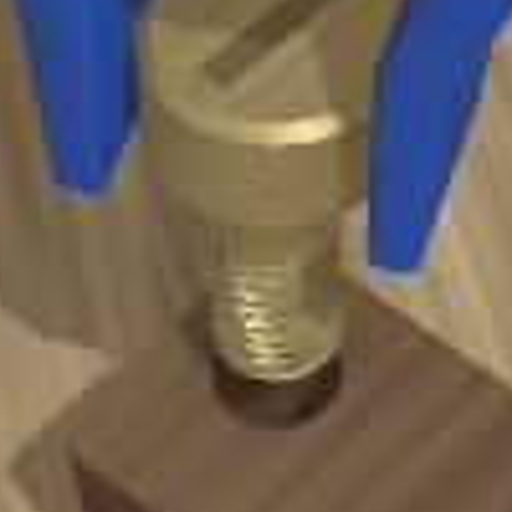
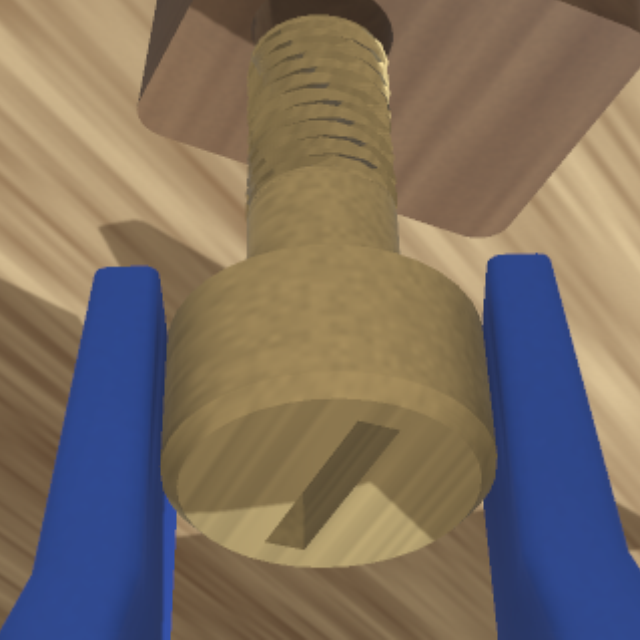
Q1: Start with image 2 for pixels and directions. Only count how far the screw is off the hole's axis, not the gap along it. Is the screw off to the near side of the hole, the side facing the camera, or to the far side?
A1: near
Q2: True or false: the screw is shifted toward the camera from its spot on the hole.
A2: True
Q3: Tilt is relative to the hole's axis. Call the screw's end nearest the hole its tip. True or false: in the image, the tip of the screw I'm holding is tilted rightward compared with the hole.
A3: False
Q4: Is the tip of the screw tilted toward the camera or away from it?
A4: away
